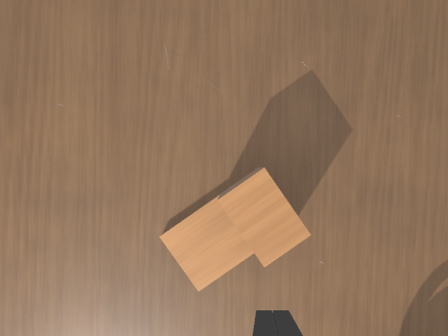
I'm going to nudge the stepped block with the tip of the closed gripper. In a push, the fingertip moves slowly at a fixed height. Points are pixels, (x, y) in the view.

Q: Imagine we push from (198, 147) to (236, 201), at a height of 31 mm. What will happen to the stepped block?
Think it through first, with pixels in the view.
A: In the view, it goes mostly down.
The center of mass is at (249, 218).
The push's line passes through the center of mass.
Pushing down, through the center of mass, slides it with almost no turn.
Answer: It slides along with almost no turn.
